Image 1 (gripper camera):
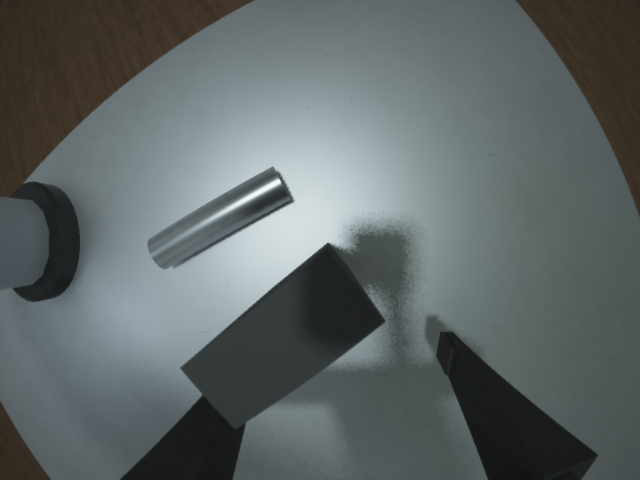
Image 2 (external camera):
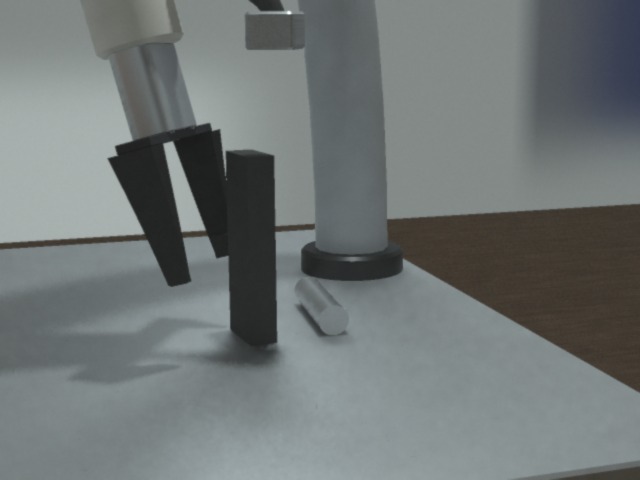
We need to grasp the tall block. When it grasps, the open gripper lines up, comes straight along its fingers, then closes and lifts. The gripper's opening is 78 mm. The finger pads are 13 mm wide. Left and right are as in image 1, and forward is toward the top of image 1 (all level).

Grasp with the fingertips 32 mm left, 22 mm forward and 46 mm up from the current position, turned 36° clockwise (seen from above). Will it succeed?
Yes.
